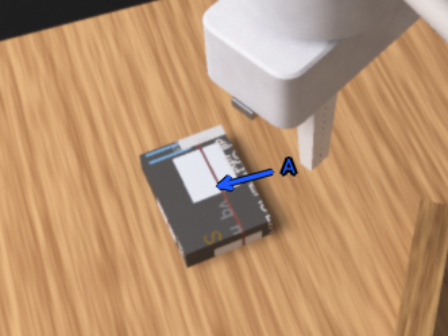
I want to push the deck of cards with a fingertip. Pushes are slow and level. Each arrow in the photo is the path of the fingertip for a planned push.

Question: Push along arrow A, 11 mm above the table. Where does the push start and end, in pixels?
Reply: From [271, 172] to [219, 185]

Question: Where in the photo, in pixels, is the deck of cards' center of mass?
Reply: [204, 193]

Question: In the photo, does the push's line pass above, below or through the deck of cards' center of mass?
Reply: Through it

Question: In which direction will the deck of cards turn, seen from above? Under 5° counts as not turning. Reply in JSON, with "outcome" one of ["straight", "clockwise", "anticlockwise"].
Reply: {"outcome": "straight"}
